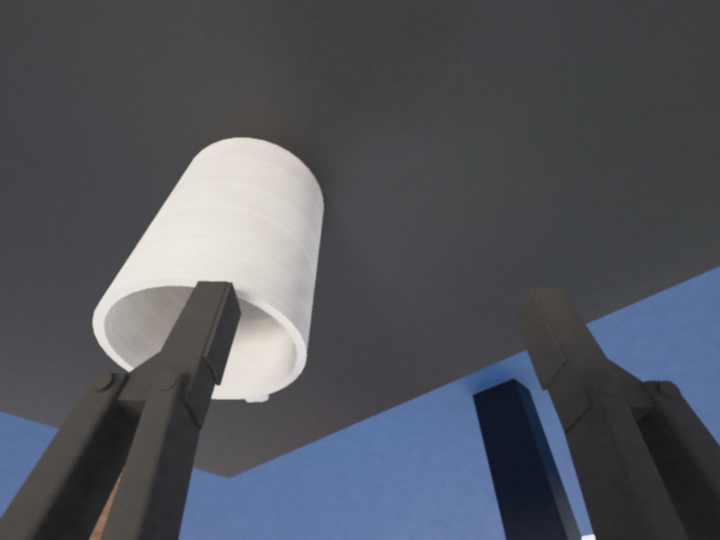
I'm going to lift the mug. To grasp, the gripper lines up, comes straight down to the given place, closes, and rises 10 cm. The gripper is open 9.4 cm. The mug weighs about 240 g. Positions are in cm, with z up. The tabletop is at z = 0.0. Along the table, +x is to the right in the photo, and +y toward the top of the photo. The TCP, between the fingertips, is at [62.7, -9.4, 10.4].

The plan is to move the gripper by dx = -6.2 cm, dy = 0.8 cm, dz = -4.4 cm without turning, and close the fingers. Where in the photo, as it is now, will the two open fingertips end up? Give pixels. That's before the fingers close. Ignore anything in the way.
[101, 201] and [339, 207]

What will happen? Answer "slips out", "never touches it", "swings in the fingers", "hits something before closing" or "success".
slips out

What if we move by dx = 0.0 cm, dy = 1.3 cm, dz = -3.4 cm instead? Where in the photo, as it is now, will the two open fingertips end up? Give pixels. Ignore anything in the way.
[251, 204] and [503, 211]

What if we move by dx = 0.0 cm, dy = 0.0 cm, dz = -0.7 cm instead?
[242, 282] and [515, 288]

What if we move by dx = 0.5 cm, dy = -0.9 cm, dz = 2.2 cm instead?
[244, 373] and [552, 378]

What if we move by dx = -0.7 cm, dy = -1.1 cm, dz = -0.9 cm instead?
[231, 298] and [487, 303]
